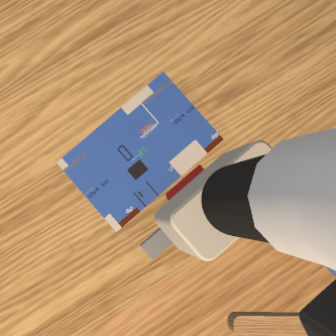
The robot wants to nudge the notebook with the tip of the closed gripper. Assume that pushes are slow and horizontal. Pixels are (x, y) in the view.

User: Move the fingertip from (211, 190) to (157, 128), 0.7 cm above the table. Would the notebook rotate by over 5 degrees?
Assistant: Yes
